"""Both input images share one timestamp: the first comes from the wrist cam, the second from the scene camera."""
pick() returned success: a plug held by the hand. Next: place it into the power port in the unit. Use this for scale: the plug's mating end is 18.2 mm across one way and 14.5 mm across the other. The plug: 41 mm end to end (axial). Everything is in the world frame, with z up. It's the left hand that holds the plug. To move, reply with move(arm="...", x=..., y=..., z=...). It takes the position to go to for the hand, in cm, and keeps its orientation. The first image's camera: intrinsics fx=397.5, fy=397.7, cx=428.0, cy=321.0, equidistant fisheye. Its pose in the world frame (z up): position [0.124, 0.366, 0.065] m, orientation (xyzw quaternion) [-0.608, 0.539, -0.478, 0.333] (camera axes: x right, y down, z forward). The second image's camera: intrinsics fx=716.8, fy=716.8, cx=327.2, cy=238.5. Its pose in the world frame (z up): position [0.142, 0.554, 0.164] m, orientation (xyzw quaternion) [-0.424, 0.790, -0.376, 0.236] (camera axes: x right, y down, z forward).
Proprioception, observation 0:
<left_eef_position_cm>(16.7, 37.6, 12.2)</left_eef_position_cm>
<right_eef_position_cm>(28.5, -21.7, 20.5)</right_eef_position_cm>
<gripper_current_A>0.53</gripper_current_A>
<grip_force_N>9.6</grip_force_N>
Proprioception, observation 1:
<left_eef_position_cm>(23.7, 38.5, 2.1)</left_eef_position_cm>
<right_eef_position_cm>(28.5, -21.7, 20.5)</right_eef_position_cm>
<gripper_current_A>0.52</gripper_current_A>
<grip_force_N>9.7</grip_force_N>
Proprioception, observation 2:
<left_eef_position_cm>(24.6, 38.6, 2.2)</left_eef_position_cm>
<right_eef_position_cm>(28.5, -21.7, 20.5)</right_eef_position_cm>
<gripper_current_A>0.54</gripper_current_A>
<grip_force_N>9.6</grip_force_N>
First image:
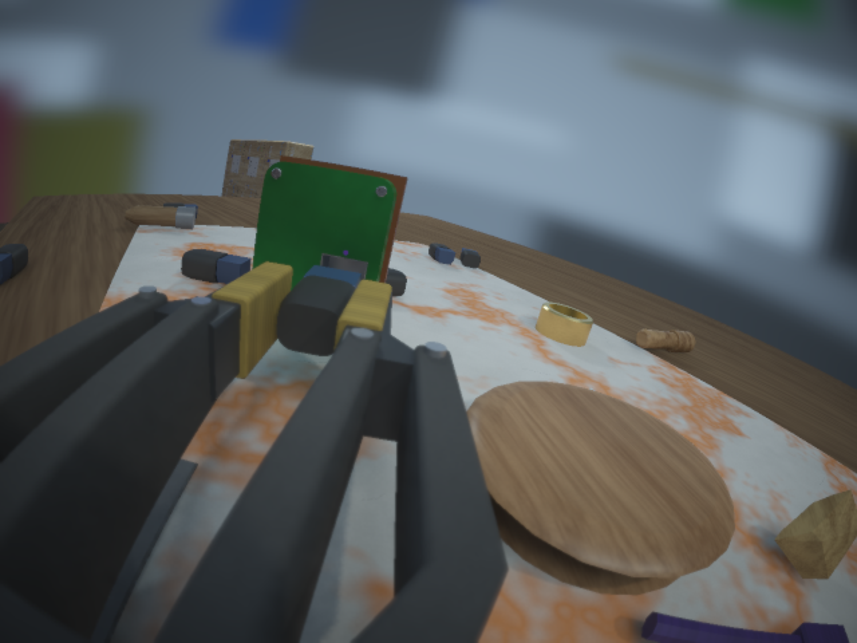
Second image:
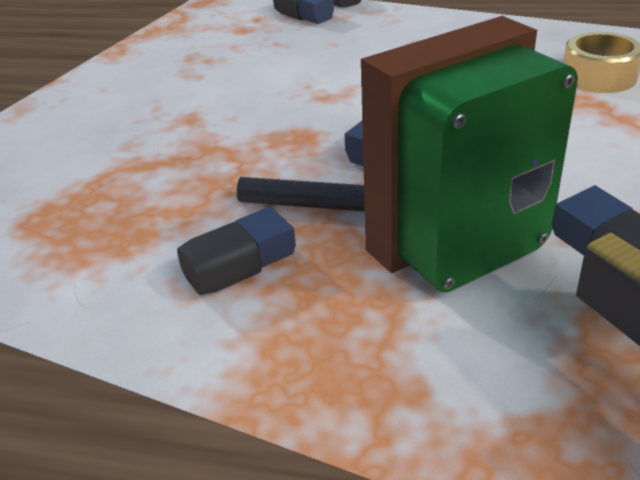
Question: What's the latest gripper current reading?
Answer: 0.54 A
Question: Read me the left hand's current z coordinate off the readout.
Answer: 2.2
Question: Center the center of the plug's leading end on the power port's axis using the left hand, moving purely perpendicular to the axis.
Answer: move(arm="left", x=24.6, y=38.7, z=2.2)
